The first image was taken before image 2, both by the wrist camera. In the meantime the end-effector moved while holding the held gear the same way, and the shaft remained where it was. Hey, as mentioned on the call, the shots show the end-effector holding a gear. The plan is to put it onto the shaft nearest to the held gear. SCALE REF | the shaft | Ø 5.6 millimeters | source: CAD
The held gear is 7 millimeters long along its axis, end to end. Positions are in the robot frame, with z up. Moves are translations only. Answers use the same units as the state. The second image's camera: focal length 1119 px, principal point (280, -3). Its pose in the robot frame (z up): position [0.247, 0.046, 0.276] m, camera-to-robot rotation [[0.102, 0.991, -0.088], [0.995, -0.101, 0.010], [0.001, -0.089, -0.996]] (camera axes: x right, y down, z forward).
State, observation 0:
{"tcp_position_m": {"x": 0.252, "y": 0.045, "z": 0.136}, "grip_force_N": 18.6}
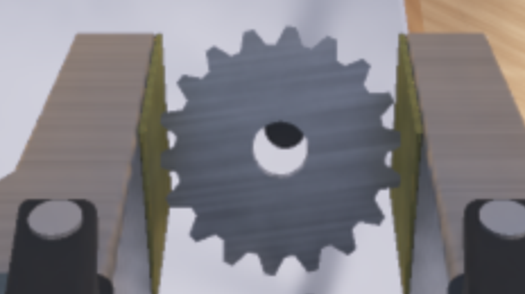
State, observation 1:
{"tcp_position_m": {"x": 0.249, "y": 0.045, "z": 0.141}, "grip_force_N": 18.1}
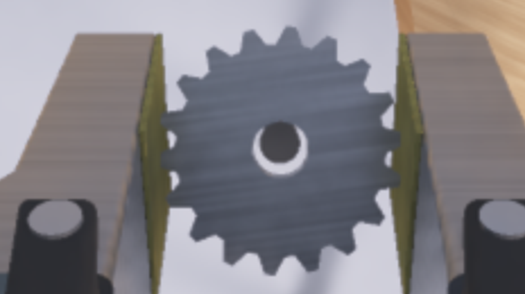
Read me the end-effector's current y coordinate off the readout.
0.045

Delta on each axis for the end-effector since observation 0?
{"x": -0.003, "y": 0.000, "z": 0.005}

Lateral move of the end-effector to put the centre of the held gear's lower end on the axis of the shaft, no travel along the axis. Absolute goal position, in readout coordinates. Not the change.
{"x": 0.249, "y": 0.045, "z": 0.141}
